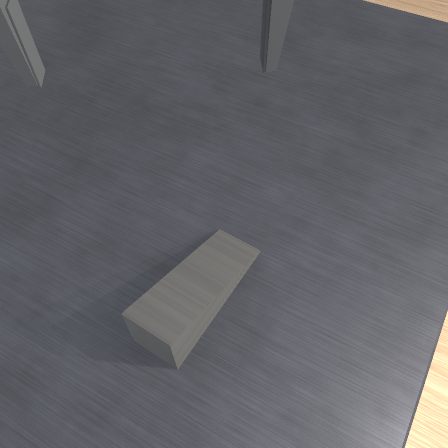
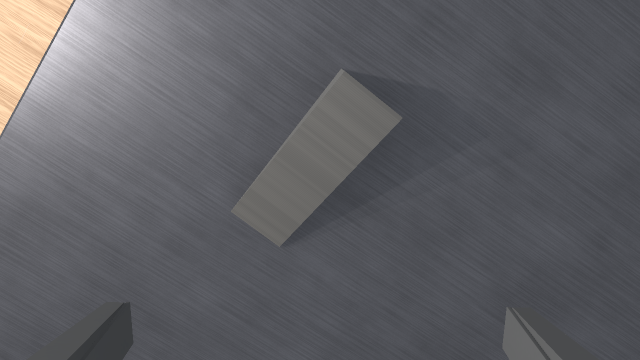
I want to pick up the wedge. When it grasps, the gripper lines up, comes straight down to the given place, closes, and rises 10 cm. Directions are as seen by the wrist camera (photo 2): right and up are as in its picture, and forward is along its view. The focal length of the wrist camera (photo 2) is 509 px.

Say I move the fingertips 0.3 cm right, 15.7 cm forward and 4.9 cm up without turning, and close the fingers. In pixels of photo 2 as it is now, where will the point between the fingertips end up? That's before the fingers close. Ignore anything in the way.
[325, 147]

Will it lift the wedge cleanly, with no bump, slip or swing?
No
